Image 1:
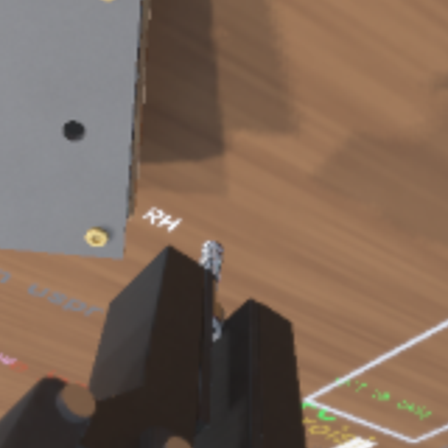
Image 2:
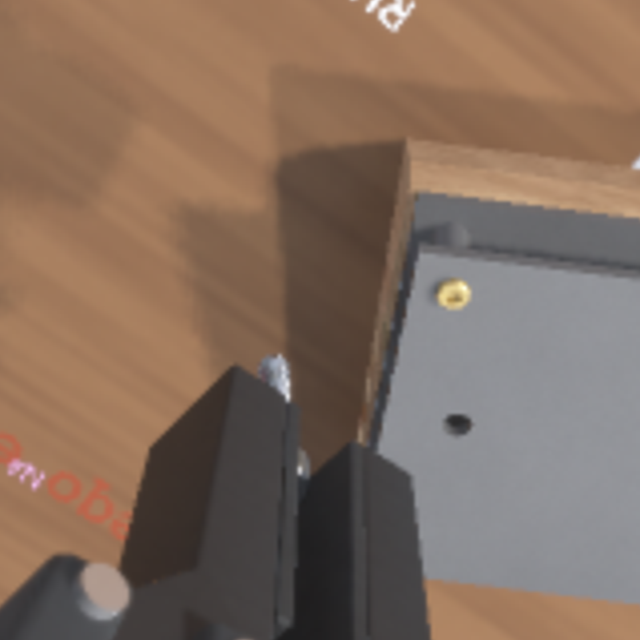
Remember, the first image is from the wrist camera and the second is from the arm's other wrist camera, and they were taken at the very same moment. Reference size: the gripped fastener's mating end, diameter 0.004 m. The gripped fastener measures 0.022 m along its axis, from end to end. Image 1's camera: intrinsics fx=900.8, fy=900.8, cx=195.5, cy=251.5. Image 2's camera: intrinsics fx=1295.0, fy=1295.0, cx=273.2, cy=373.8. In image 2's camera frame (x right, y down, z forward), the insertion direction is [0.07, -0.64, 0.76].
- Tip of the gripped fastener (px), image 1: [213, 248]
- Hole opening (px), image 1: [74, 131]
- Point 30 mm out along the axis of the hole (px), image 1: [51, 226]
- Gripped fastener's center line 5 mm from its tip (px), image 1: [210, 265]
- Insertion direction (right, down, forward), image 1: [0.01, -0.61, 0.79]
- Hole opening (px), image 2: [457, 425]
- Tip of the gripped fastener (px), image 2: [273, 366]
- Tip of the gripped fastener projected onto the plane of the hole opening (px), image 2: [279, 315]
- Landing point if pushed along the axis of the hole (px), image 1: [213, 214]
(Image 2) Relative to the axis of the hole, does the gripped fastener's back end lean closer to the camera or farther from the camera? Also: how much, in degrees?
Unclear from this view: probably between 23.0° closer and 14.0° farther. I'd look again from closer, or from another side.
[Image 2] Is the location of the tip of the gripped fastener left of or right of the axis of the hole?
Left
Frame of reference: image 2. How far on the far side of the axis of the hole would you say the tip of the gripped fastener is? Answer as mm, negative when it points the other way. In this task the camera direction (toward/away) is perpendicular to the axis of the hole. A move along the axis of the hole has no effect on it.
-19.4
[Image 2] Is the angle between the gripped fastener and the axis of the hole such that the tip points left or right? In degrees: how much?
Hard to tell from this view: probably between 27.0° left and 6.0° right. I'd look again from closer, or from another side.
